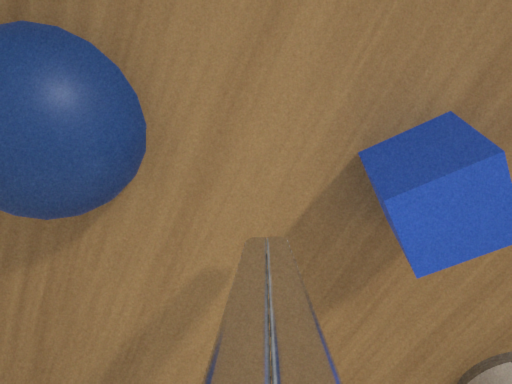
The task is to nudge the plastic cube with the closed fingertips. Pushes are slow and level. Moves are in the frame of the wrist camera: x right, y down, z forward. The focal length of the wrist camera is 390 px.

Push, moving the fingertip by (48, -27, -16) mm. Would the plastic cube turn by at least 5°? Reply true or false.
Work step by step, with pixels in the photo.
The push goes from (266, 240) to (424, 158).
In the photo, it goes mostly right.
The center of mass is at (434, 192).
The push's line passes above the center of mass.
Pushing right, above the center of mass, turns it clockwise.
Answer: true
